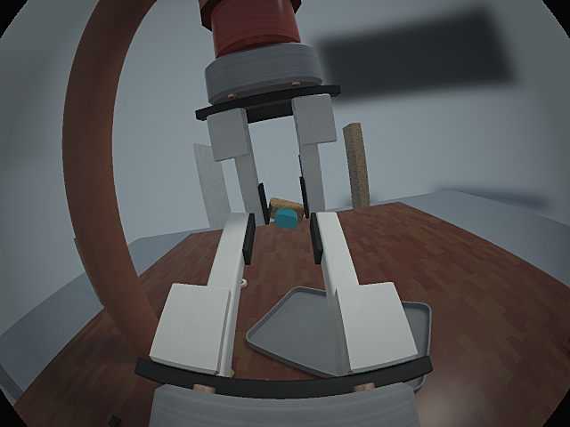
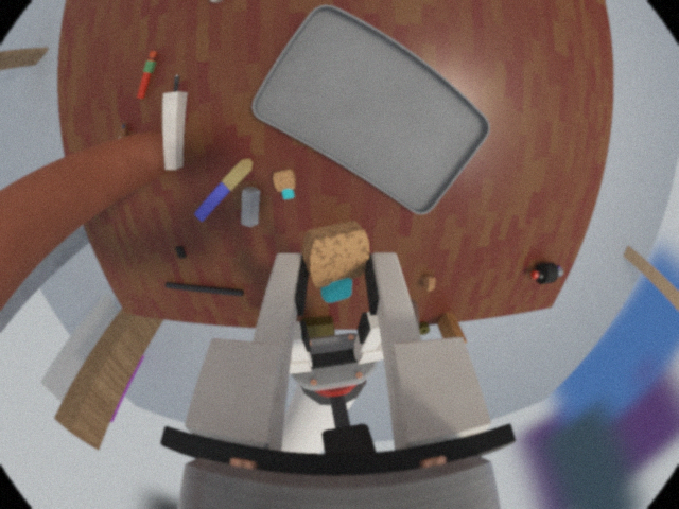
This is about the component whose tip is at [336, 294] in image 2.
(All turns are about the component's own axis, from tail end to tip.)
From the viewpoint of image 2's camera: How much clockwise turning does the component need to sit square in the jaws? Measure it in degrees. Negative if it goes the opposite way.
22
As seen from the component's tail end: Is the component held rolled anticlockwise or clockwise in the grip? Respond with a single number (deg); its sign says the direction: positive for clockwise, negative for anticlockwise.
-22
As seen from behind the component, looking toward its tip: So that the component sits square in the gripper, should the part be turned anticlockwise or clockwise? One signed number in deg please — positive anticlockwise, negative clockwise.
-22
